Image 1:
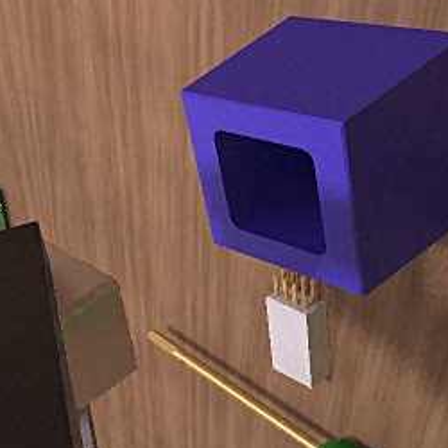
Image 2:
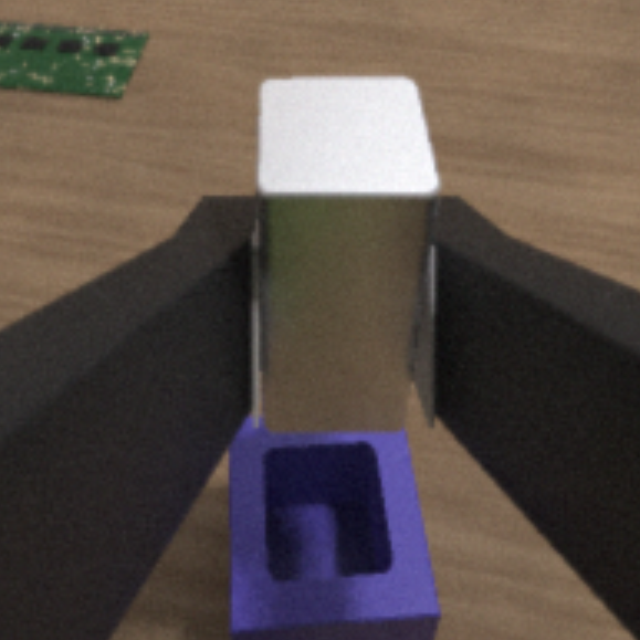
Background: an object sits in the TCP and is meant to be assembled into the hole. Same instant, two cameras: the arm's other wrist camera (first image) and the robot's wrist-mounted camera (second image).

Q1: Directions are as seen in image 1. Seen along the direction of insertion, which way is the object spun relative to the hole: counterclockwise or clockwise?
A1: It's spun clockwise.

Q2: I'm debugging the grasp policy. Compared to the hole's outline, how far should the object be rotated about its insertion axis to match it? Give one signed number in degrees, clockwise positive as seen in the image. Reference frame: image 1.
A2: -4°

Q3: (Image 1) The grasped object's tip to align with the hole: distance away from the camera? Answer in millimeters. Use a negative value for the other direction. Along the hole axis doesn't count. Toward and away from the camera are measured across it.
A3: -2.6

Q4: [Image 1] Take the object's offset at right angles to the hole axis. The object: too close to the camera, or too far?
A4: Too far

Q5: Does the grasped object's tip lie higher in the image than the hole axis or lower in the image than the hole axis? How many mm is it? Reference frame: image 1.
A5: higher, 2.5 mm
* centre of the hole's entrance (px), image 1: (268, 192)
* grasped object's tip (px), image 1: (89, 303)
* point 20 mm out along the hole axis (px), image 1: (184, 253)
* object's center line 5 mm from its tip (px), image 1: (66, 318)
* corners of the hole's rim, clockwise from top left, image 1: (211, 128), (312, 151), (327, 258), (231, 226)
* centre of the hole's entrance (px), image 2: (324, 506)
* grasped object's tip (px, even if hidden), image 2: (331, 366)
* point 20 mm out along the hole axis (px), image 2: (328, 450)
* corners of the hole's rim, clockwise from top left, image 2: (262, 448), (374, 440), (395, 572), (267, 582)
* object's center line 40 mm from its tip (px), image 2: (340, 182)
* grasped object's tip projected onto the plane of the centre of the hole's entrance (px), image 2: (324, 484)
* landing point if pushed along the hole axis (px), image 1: (252, 186)
